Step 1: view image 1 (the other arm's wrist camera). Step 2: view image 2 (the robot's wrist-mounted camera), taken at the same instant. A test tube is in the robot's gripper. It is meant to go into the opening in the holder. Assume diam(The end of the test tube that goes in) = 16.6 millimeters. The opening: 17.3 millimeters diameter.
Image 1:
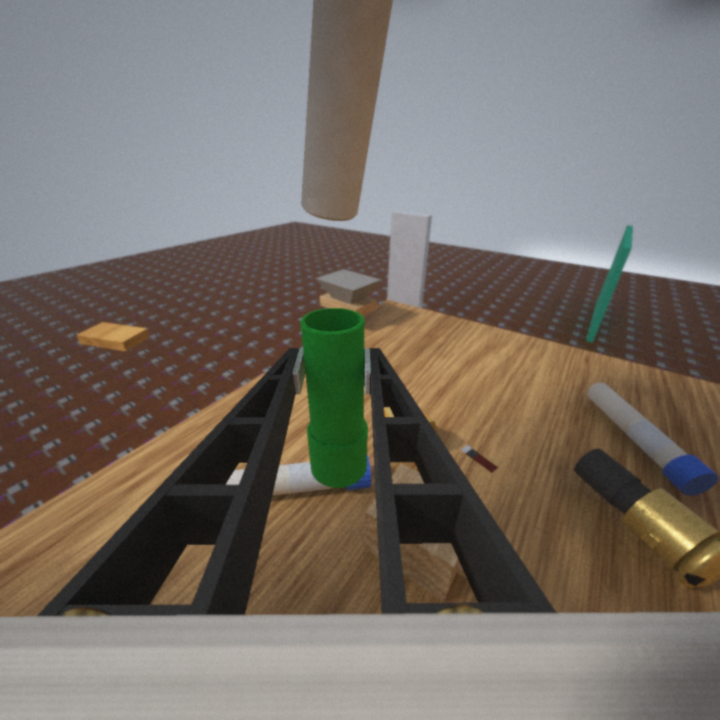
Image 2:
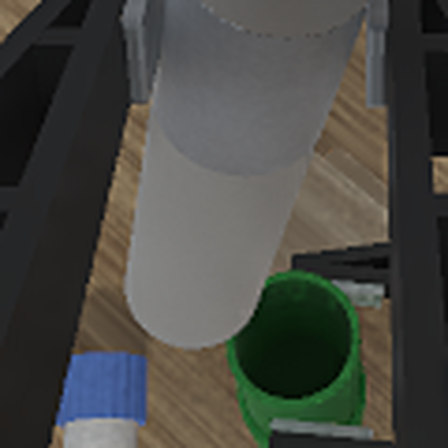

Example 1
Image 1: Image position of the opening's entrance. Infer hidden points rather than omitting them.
(332, 319)
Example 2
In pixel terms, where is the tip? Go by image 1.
(329, 211)
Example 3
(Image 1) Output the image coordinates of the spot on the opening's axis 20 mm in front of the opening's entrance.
(329, 253)
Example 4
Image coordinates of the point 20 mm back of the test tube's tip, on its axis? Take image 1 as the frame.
(338, 131)
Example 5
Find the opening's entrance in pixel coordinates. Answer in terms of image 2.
(293, 337)
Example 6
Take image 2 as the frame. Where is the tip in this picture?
(192, 286)
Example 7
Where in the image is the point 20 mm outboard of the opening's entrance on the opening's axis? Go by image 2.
(287, 307)
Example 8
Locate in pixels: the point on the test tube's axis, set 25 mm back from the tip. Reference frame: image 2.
(215, 198)
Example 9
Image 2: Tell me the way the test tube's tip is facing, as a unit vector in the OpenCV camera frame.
[-0.21, 0.56, 0.80]
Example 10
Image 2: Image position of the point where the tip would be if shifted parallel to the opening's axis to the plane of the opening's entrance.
(214, 333)
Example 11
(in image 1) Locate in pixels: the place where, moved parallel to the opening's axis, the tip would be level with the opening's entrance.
(333, 305)
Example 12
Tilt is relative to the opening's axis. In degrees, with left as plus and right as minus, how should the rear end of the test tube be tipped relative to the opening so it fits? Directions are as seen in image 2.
+11°
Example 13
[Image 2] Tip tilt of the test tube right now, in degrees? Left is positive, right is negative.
+11°
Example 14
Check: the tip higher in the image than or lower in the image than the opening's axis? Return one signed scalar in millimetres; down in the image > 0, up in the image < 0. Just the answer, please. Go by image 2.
-1
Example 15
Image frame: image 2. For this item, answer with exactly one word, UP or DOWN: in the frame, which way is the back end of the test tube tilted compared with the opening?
UP
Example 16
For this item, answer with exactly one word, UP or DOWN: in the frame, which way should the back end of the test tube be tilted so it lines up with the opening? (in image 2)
DOWN
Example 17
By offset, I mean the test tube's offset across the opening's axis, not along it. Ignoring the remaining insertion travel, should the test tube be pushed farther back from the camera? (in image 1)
No.
